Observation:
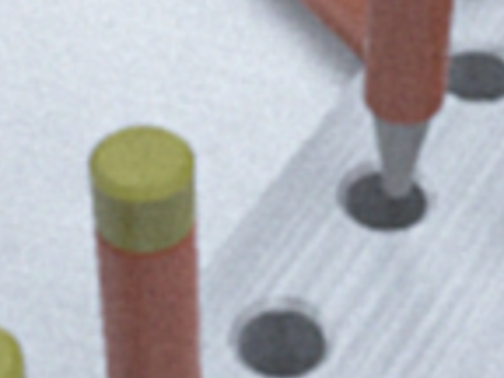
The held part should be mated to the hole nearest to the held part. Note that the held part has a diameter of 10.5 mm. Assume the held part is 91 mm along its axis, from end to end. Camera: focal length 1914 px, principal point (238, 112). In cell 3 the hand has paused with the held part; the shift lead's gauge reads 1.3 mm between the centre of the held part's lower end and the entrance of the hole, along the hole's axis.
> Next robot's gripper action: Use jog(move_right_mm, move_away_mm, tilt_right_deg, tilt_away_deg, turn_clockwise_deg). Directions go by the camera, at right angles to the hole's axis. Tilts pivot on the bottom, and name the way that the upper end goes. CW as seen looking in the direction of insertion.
jog(-1.2, 5.2, 0, 0, 0)
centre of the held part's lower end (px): (394, 217)
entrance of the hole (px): (386, 195)
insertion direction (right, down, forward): [0.01, 0.71, 0.70]
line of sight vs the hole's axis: 43 degrees
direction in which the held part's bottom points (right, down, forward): [0.01, 0.71, 0.70]
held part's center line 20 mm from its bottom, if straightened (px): (402, 110)
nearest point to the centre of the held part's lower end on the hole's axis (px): (387, 188)
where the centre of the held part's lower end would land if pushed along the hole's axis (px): (393, 224)
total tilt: 0 degrees
